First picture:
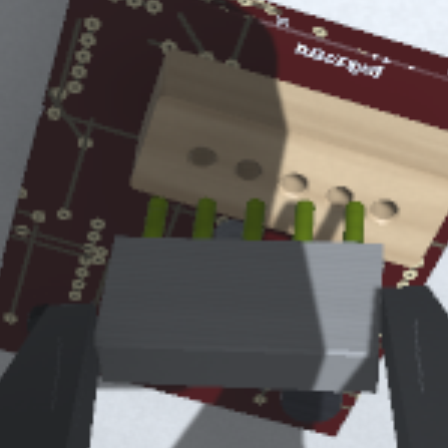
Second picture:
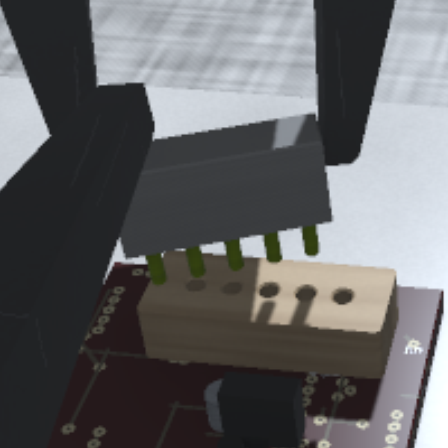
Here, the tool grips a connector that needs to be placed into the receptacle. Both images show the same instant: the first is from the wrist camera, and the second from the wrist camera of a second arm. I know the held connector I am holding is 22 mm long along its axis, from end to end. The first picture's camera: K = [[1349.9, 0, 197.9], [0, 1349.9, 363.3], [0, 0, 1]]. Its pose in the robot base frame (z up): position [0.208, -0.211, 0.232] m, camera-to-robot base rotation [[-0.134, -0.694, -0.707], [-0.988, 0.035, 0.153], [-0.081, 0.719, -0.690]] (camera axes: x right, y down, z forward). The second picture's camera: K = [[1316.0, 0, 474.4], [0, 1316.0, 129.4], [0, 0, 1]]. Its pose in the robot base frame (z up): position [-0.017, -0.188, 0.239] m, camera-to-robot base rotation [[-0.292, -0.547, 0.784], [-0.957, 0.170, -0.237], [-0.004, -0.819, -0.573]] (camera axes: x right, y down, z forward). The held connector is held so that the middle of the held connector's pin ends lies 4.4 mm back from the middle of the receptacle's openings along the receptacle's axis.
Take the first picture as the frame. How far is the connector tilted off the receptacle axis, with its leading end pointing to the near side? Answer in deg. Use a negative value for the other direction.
5.8
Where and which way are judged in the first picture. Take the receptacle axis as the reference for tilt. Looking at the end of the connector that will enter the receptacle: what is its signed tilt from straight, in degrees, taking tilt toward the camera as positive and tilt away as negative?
5.8°
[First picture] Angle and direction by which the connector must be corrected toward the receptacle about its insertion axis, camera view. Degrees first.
20.8° clockwise
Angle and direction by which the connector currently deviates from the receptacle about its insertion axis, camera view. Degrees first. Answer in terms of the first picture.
20.8° counterclockwise
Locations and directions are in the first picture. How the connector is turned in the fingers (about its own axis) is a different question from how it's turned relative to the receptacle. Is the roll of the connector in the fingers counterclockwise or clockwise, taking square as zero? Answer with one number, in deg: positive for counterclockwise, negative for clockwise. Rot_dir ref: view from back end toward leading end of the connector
0.2
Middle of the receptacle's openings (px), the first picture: [294, 185]
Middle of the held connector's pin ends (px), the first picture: [256, 205]
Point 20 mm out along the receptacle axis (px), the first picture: [287, 317]
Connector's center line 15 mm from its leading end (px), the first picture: [242, 316]
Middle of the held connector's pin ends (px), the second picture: [236, 265]
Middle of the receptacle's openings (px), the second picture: [268, 289]
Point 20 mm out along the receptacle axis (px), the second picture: [253, 171]
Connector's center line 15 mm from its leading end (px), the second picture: [219, 183]
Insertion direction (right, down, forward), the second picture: [0.00, 0.82, 0.57]
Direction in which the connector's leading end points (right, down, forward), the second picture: [0.02, 0.75, 0.66]
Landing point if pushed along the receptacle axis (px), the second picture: [240, 289]
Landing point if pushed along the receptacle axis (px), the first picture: [258, 179]
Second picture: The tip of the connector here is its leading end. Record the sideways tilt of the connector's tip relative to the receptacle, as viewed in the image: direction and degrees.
Right, 2.3°
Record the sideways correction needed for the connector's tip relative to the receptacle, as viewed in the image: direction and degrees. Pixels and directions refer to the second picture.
Left, 2.3°
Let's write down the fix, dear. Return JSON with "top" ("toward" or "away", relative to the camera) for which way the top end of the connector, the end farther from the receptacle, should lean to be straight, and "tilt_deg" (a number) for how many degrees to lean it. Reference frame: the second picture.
{"top": "away", "tilt_deg": 5.7}
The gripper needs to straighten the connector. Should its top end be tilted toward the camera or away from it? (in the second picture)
away
